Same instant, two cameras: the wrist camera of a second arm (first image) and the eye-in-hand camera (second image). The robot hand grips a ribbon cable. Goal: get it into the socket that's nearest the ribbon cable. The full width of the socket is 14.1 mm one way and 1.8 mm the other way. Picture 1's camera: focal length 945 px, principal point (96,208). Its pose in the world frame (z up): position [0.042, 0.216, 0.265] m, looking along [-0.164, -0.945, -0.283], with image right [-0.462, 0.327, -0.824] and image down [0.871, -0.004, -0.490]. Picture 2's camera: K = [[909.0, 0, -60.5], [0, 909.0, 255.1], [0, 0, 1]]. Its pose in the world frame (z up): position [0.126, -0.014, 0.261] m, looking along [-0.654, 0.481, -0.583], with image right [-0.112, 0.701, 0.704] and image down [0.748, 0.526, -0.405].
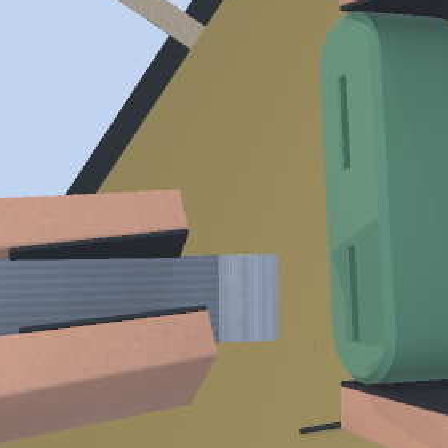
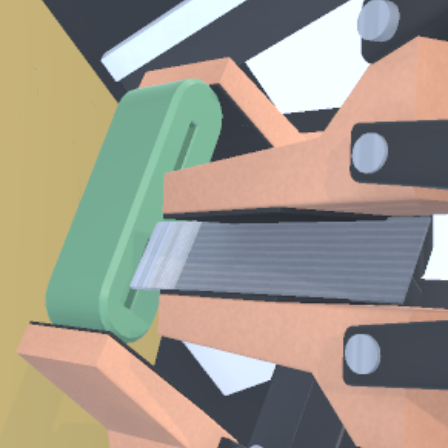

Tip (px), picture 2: (144,255)
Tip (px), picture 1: (276,297)
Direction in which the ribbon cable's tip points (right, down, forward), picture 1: [0.94, 0.00, 0.33]
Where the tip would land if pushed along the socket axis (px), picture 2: (111,254)
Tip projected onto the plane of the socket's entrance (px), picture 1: (321,295)
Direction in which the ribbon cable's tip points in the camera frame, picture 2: [-0.56, -0.01, 0.83]
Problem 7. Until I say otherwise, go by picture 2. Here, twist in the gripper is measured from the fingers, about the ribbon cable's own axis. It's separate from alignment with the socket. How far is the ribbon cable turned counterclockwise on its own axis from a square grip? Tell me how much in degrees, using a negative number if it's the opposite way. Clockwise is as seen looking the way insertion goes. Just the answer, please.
-29
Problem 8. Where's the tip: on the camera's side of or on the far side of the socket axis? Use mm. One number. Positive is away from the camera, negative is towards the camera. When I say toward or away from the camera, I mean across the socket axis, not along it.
-8
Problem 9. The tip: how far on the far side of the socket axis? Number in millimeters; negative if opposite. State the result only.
-8
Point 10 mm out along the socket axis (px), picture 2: (181,275)
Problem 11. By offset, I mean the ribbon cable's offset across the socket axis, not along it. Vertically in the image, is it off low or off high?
High
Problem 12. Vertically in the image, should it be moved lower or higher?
Lower
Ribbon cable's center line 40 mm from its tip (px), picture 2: (359,258)
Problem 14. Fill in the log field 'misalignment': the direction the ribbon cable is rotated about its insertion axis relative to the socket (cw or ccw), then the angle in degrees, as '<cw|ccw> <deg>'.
cw 4
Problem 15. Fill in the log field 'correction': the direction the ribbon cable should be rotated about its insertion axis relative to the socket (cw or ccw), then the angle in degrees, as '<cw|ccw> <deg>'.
ccw 4
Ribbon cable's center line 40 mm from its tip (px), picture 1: (24,305)
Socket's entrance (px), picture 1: (352,294)
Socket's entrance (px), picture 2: (140,274)
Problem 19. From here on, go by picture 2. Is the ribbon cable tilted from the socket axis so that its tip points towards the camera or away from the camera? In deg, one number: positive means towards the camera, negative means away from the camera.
0
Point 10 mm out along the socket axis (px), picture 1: (293,296)
